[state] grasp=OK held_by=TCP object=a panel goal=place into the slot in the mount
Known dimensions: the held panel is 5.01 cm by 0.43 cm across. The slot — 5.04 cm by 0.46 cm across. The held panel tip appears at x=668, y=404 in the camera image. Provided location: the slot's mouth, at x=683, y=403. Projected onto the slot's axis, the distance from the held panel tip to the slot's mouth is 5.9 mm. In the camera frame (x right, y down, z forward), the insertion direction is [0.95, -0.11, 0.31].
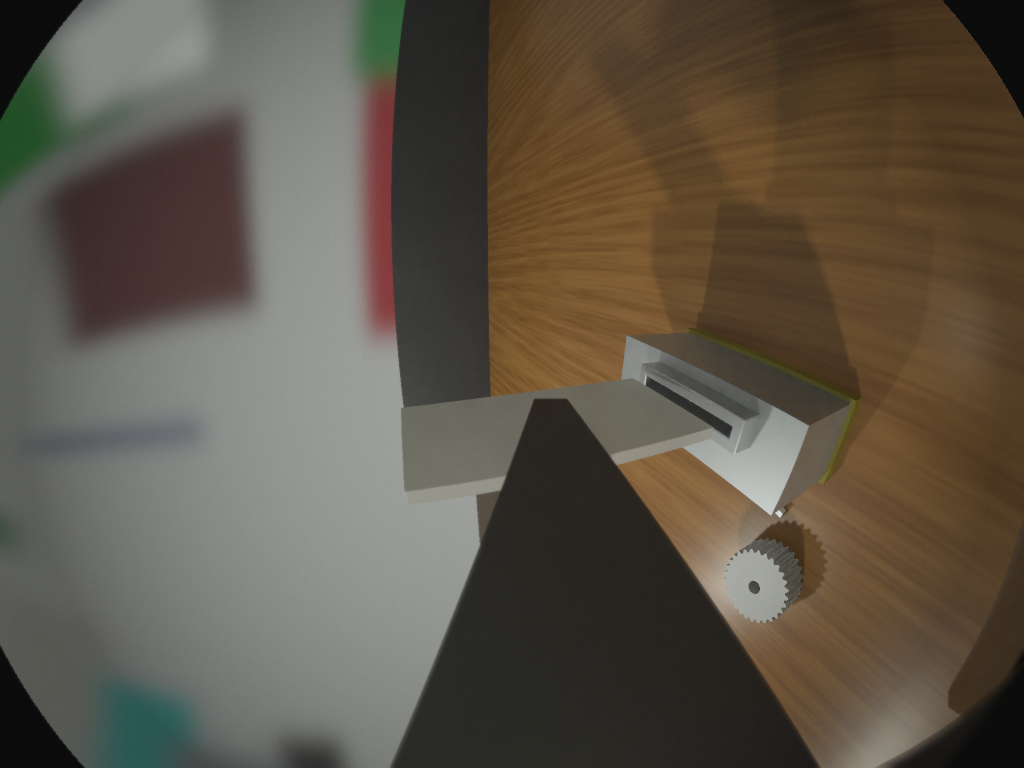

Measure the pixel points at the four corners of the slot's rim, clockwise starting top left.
x=646, y=375, x=731, y=426, x=728, y=438, x=644, y=385
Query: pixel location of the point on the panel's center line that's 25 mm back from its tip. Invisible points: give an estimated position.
x=615, y=414
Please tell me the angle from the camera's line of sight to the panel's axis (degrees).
50
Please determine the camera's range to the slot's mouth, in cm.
14.6 cm
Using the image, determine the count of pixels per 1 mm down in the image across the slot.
2.5
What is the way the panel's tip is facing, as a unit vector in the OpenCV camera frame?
[0.96, -0.11, 0.27]
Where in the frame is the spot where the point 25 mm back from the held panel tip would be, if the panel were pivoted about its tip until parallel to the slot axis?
x=617, y=414
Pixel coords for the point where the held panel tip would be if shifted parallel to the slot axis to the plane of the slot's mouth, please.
x=678, y=402
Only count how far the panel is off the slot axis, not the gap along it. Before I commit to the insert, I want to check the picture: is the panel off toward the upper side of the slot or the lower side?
It's off toward the upper side in the picture.
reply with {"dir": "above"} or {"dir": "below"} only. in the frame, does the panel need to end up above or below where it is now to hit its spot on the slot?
{"dir": "below"}
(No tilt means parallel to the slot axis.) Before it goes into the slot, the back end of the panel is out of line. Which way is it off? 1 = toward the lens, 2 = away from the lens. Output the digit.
2
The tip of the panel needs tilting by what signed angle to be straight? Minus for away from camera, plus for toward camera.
-2°
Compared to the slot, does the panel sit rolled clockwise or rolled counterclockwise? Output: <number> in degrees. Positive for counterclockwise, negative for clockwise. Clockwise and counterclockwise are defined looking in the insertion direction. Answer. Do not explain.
1
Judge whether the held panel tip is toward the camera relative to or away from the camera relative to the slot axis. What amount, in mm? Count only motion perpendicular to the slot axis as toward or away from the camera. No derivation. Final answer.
2.5 mm away
